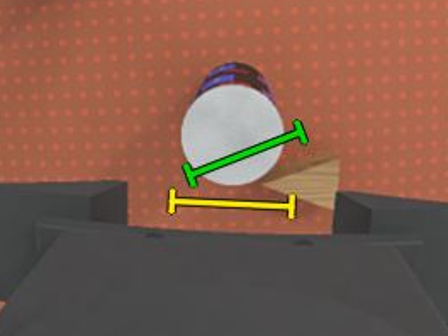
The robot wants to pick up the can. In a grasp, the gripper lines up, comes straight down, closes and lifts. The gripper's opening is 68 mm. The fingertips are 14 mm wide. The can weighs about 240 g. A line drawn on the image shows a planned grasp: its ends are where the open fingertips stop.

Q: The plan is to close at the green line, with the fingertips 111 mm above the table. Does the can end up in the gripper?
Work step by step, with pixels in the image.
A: Open fingertips: (189, 175) and (300, 132)
Way in: clear.
The fingers overlap it by 23 mm from their tips.
Width at the pads: 51 mm
Once gripped, the pads press on it about 10° from head-on.
Weight: about 240 g
Center of mass: (233, 111), 18 mm horizontally from the middle of where it's gripped
The pads can hold that.
Answer: Yes.
